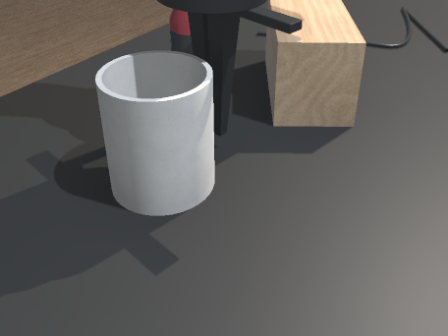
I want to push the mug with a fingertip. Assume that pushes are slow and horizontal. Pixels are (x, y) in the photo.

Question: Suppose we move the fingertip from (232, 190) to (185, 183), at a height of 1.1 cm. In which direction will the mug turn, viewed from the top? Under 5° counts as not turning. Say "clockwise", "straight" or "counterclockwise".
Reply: clockwise

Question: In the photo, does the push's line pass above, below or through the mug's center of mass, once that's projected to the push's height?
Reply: Below it

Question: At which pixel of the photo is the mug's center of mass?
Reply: (157, 132)
